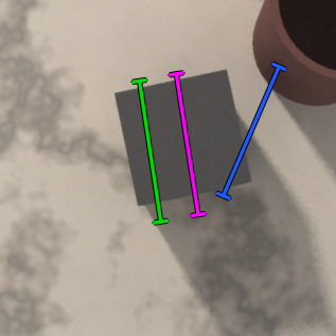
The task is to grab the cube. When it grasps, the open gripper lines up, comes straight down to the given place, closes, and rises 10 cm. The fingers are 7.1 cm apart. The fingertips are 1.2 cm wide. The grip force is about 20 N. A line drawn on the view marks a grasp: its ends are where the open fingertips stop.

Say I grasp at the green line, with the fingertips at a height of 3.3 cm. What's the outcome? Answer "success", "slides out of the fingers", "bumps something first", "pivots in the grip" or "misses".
success
